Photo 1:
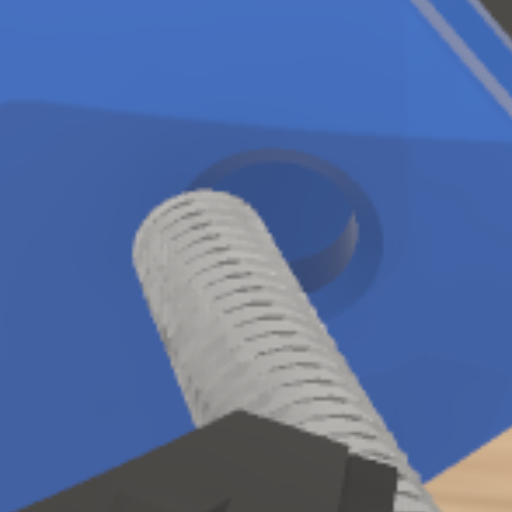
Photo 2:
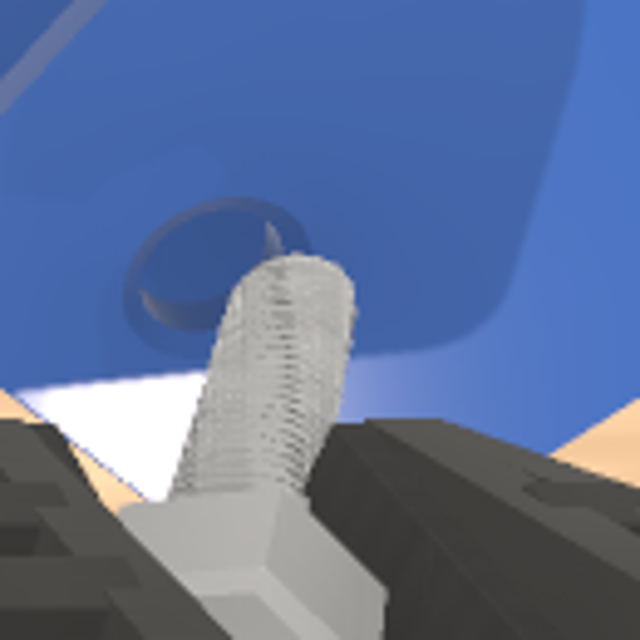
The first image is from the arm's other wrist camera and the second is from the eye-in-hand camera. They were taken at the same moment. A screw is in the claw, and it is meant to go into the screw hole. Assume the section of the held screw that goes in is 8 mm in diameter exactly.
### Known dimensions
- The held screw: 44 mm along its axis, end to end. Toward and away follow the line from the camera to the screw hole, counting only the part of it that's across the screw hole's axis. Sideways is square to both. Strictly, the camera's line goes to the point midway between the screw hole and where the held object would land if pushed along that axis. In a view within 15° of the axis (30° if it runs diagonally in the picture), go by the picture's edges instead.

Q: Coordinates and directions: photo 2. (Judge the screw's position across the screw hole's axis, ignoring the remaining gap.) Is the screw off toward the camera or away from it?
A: away

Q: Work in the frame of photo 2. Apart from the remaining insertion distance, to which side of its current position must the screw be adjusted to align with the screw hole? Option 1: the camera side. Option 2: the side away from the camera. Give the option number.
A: 1

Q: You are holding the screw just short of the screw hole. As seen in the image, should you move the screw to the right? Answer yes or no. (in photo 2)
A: No

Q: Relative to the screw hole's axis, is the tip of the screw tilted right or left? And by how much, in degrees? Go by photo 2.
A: 15° right

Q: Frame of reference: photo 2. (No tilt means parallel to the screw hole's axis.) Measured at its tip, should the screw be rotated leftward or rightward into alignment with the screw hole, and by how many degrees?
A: Leftward, 15°
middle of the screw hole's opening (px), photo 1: (277, 242)
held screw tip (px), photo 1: (199, 246)
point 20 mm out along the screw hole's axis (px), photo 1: (270, 444)
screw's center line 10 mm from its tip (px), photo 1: (248, 349)
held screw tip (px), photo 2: (291, 306)
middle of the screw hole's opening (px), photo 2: (214, 281)
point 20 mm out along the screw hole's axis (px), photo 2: (284, 425)
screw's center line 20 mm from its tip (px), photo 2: (257, 444)
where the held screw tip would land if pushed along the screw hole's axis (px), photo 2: (280, 286)
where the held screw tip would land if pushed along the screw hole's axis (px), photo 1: (203, 221)

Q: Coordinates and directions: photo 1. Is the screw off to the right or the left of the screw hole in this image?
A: The left

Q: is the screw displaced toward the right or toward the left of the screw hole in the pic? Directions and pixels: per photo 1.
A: toward the left

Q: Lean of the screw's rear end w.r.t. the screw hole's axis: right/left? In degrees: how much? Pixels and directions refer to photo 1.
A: 18° right

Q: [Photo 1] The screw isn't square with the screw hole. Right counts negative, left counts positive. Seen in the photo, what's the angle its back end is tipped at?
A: -18°

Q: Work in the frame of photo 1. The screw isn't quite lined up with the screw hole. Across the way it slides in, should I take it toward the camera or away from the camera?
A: away

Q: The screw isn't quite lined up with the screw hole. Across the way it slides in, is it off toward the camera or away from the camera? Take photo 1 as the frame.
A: toward
